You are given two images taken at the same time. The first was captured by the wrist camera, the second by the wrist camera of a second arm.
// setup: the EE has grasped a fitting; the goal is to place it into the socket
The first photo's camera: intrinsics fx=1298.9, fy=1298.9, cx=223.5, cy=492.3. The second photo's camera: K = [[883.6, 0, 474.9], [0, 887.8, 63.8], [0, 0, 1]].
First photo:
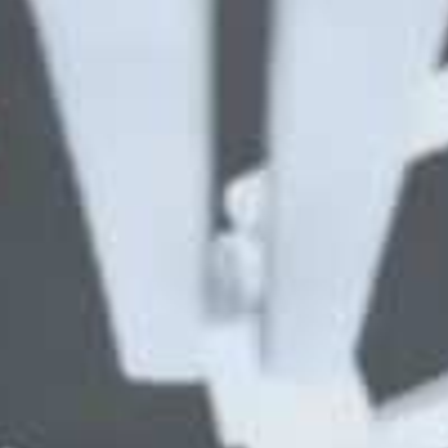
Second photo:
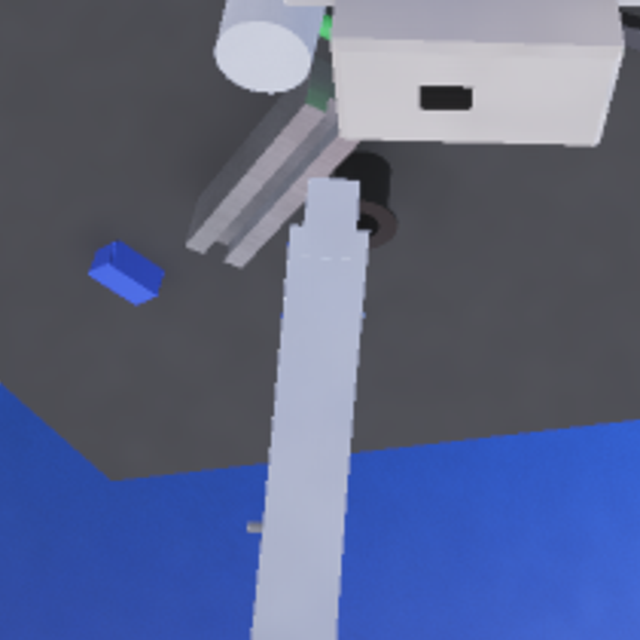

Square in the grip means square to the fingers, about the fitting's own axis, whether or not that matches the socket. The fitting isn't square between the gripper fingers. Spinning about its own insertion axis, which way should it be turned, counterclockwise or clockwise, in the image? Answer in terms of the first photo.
clockwise
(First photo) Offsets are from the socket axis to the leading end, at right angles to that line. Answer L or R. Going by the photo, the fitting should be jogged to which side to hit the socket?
R
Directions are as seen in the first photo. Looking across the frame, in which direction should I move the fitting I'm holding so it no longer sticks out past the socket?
To the right.
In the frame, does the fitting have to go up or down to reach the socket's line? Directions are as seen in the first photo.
It has to go down in the frame.
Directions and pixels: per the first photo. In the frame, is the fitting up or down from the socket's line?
It's up from the line in the frame.
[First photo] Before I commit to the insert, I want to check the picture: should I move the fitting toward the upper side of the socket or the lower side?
Move it toward the lower side in the picture.
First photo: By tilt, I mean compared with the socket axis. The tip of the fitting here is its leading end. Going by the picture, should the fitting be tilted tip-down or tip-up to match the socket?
tip-down
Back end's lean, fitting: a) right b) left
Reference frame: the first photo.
b
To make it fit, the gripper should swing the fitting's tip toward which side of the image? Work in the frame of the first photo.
Left
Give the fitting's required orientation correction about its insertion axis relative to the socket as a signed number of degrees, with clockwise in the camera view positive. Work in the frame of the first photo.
-9°
